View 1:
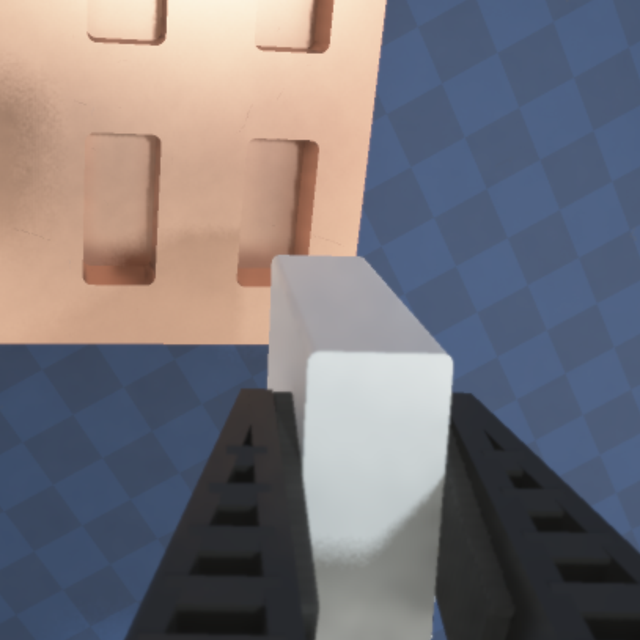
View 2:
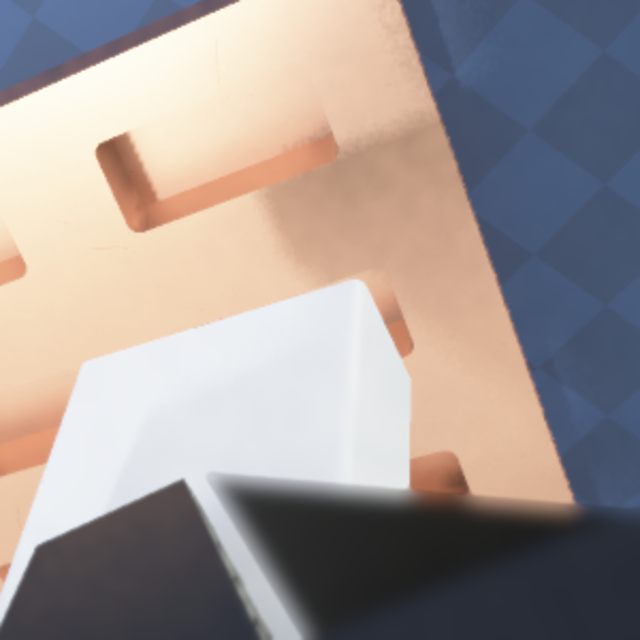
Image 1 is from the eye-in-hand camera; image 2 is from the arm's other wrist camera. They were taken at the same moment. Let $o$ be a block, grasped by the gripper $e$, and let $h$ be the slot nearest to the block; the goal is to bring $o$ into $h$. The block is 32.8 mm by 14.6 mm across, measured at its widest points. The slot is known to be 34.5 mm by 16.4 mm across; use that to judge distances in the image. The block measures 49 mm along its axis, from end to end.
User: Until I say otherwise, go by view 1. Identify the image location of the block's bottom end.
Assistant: (314, 357)
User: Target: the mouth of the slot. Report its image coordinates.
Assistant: (277, 215)
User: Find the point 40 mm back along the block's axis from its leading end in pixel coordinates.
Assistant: (357, 467)
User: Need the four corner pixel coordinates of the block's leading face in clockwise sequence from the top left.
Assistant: (271, 254), (366, 256), (355, 455), (264, 453)
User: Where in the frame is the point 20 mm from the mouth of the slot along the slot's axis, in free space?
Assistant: (297, 241)
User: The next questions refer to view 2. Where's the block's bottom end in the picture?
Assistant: (238, 374)
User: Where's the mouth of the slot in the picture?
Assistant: (213, 152)
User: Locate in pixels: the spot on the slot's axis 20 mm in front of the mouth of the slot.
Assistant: (201, 197)
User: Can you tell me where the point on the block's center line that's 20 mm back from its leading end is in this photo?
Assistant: (214, 501)
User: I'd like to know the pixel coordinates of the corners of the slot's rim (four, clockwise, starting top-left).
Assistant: (90, 146), (303, 57), (342, 158), (132, 236)
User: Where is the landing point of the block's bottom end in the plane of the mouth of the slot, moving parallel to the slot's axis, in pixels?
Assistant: (265, 177)
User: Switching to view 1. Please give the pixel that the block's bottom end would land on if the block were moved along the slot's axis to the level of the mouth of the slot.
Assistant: (245, 239)
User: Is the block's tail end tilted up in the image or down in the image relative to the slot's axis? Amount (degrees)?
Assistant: Up, 7°
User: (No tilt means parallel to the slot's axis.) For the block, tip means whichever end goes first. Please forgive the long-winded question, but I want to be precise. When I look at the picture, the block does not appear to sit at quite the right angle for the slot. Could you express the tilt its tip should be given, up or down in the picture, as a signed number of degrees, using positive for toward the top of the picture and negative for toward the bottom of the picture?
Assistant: +7°
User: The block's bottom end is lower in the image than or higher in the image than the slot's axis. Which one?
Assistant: Lower
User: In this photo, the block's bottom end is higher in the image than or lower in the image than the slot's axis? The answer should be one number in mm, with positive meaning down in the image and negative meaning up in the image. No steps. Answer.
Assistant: +5
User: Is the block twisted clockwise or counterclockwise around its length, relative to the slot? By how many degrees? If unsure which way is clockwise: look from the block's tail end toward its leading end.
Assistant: Counterclockwise, 2°
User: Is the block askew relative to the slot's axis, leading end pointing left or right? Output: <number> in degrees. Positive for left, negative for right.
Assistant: -7
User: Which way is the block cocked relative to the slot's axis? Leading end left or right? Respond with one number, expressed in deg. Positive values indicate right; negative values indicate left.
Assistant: +7
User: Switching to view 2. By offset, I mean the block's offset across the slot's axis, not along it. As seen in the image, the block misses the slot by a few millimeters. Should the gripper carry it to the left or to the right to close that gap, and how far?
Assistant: To the left, 9 mm
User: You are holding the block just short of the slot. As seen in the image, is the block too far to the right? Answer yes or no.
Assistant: Yes
